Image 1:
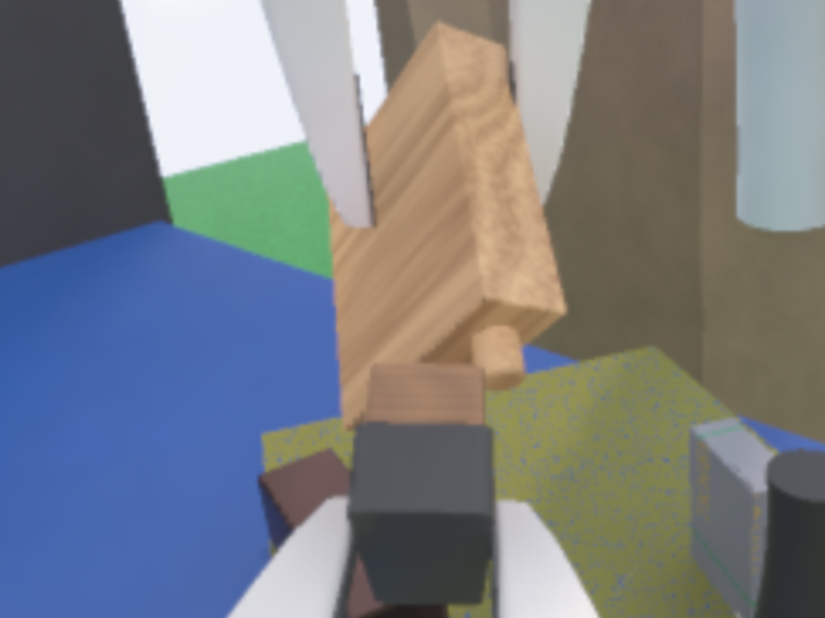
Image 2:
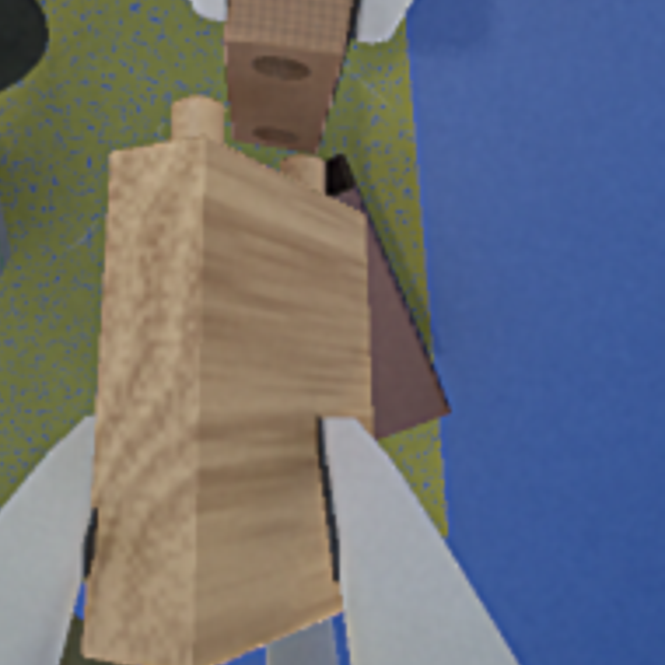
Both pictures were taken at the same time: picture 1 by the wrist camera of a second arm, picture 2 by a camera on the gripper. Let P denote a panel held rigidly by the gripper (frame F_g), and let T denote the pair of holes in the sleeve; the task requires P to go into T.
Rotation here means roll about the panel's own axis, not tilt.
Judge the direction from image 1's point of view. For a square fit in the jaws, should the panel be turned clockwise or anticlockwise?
Anticlockwise
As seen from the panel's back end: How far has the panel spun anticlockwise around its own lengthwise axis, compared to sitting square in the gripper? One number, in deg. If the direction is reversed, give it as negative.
30
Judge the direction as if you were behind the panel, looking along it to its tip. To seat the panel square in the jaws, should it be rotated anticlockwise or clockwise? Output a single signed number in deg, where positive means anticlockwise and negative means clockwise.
-30
